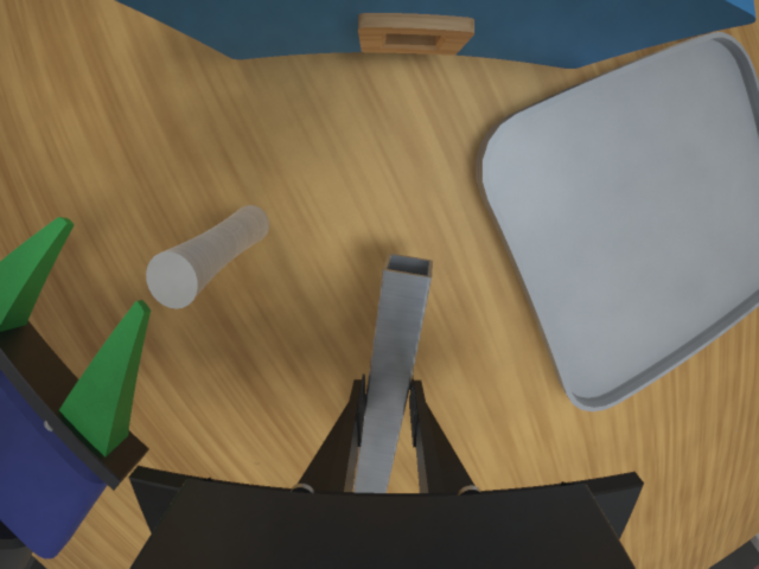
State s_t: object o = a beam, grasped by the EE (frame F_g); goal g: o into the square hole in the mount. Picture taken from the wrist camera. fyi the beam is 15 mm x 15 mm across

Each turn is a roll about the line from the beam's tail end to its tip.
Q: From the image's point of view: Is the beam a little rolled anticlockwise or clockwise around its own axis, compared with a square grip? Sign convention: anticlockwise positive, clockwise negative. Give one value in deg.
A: -6.9
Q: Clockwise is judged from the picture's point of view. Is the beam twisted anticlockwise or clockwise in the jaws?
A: clockwise
